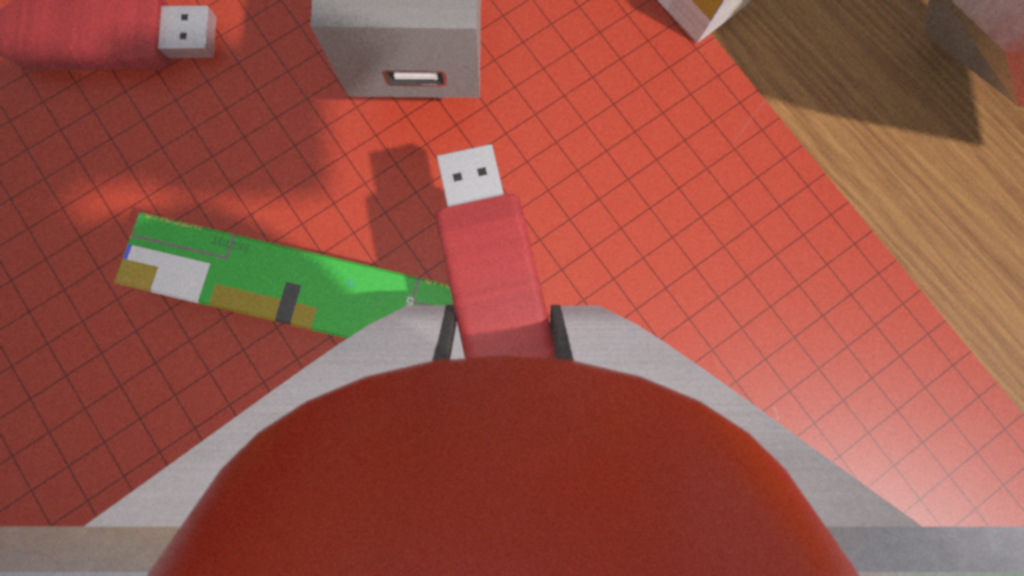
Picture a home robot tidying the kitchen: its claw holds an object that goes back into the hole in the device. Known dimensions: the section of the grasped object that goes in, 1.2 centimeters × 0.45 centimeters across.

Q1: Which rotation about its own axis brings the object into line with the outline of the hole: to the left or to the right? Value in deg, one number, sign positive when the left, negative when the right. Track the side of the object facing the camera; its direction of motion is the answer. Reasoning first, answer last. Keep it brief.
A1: Across its tip, its midline runs from (437, 159) to (492, 147)
Matched to the hole, that would run from (437, 159) to (492, 148)
So it's rolled about 1° to the left
So: -1
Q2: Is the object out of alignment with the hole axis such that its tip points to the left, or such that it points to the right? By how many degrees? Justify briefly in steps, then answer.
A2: Tip at (464, 153)
30 mm back along its center line: (495, 287)
If it were straight, that would be at (462, 291)
The difference has a component of 31.9 px to the right
At about 4.82 px/mm, that's 31.9 / 4.82 = 6.6 mm
Its rear end leans asin(6.6 / 30) = 13° that way, so its tip points to the left
So: Left, 13°
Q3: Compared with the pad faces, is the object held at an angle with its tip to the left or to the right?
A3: Left
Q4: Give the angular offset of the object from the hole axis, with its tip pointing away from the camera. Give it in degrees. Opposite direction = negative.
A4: +2
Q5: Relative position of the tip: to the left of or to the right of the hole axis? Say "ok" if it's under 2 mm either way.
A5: Right
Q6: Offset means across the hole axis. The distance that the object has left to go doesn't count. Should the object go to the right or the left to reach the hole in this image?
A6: The left
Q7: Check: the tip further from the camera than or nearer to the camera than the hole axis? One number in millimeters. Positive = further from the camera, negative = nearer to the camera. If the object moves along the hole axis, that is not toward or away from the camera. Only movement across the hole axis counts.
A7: -3.3
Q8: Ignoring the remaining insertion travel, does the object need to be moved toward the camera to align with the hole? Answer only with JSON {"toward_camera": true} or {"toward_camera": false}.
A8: {"toward_camera": false}
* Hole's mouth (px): (415, 78)
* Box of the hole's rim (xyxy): [385, 71, 444, 84]
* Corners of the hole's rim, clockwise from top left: (385, 71), (442, 72), (444, 84), (389, 84)
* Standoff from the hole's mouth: 18.6 mm
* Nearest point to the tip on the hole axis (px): (412, 156)
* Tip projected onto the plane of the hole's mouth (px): (466, 74)
